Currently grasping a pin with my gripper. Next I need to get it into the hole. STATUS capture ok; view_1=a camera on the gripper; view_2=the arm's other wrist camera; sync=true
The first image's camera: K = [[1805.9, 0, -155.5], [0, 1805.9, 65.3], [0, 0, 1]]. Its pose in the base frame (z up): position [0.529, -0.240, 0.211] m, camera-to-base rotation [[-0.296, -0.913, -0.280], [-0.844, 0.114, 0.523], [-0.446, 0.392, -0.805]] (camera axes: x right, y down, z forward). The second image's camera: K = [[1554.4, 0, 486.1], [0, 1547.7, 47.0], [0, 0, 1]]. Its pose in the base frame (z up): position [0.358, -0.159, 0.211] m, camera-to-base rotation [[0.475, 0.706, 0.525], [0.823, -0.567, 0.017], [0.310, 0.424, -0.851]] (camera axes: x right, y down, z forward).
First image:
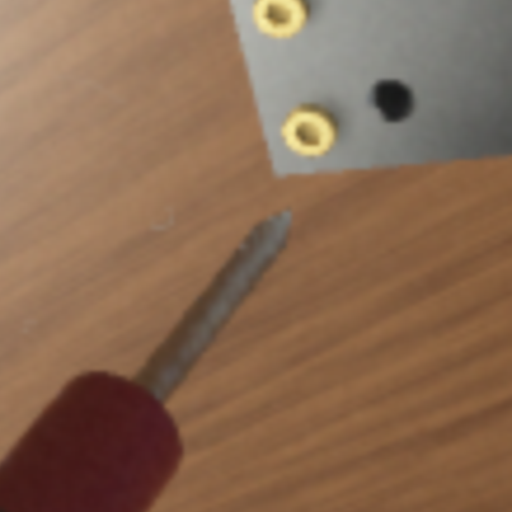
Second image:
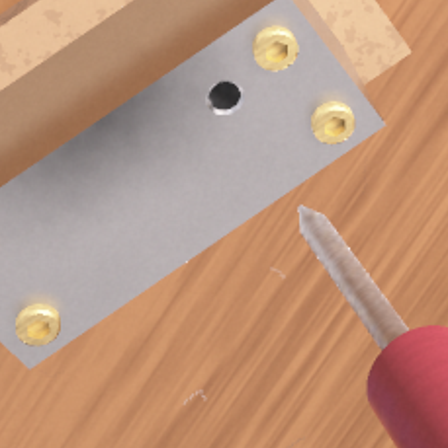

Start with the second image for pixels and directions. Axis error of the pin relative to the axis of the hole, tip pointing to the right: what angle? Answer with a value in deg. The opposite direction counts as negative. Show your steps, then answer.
Tip at x=300, y=207
30 mm back along its center line: x=393, y=336
If it were straight, that would be at x=363, y=361
The difference has a component of 36.1 px to the right
At about 10.15 px/mm, that's 36.1 / 10.15 = 3.6 mm
Its tail end leans asin(3.6 / 30) = 7° that way, so its tip points to the left
Answer: -7
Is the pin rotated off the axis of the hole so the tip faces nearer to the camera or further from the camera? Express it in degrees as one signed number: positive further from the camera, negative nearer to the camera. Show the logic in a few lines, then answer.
If it were straight, the pin would be seen about 34° from end-on
It's seen about 32° from end-on
Its tail end leans 34 - 32 = 2° nearer to the camera, so its tip points further from the camera
Answer: 2
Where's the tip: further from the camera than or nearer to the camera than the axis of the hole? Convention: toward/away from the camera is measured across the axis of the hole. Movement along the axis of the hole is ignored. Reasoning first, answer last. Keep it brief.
The second image: tip at x=300, y=207, hole at x=225, y=97
The first image: tip at x=289, y=211, hole at x=391, y=100
Let g be the gap along the axis, d the offset away from the second image's camera, and s the offset to the right in the second image
s ≈ 3.7 mm
In the second image it looks 14.9 mm out along the axis: 0.48 g + 0.88 d - 0.02 s = 14.9
In the first image it looks 13.5 mm out along the axis: 0.45 g - 0.84 d + 0.3 s = 13.5
Solving: g = 29.4 mm, d = 1.0 mm
Answer: Further
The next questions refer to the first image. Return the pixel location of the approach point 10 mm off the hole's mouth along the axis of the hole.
x=371, y=140
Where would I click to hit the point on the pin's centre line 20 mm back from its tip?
x=205, y=318
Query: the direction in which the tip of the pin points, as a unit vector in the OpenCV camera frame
[0.55, -0.41, 0.73]
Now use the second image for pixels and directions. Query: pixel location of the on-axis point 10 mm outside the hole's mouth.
x=238, y=133
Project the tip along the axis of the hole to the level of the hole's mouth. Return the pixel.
x=254, y=93
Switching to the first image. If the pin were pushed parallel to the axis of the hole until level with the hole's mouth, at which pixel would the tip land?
x=356, y=87
